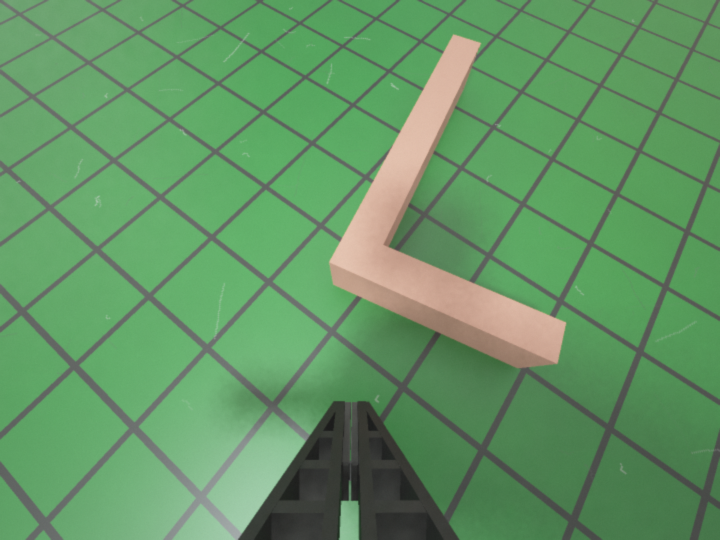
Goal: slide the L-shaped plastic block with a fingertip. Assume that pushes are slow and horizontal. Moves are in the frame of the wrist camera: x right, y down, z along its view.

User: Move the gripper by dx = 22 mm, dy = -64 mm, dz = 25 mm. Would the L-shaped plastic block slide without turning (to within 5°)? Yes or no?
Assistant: Yes

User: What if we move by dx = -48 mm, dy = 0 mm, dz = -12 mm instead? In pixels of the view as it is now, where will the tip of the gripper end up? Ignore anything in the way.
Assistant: (184, 435)

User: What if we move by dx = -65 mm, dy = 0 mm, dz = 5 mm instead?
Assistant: (160, 408)

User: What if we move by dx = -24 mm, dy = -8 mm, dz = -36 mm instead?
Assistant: (232, 461)

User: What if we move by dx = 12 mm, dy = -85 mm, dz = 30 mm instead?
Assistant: (381, 181)

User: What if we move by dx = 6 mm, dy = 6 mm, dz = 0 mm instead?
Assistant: (369, 436)
